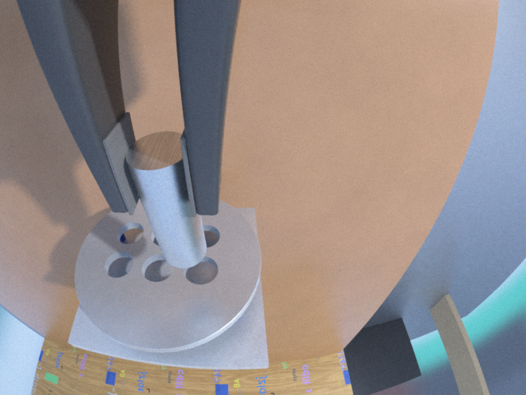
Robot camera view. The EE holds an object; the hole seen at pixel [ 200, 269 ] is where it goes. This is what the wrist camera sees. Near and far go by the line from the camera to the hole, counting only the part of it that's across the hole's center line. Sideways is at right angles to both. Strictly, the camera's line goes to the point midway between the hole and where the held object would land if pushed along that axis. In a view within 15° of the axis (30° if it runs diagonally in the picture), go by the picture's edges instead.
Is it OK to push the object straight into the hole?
Not yet. Swing the object's back end 2° to the right and 6° further from the camera, pivoting on its tip. Shift the object 5.4 mm to the right and 9.8 mm further from the camera. Then slide it straight in.
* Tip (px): x=184, y=248
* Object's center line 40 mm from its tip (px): x=163, y=174
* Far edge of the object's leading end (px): x=181, y=231
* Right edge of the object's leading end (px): x=206, y=244
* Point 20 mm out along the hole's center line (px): x=196, y=246
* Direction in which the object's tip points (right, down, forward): [-0.07, 0.71, 0.70]
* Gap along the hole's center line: 31.9 mm
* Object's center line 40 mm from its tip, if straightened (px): x=168, y=165
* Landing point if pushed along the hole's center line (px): x=194, y=287
